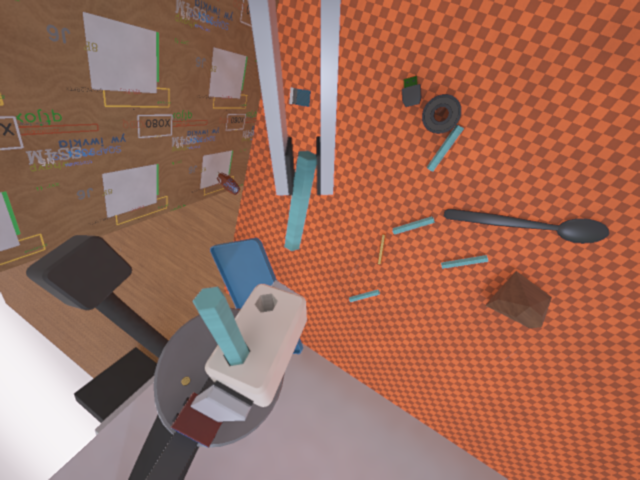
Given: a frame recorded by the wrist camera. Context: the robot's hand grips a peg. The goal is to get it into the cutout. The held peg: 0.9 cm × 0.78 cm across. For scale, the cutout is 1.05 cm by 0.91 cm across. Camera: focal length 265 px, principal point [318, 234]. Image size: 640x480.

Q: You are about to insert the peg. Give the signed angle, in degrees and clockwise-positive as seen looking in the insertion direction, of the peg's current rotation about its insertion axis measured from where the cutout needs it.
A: -21°
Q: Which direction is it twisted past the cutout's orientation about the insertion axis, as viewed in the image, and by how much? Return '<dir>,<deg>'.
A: counterclockwise,21
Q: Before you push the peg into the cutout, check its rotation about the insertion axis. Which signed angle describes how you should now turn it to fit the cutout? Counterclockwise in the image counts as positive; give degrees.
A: -21°
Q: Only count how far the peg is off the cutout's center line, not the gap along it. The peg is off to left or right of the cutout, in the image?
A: Right
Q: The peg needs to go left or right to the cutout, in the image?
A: Left
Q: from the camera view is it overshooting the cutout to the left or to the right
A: to the right
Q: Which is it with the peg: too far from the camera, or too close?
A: Too far from the camera, 30 mm.
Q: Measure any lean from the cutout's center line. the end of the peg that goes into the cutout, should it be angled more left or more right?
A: right
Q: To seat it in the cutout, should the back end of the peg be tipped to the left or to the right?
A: left
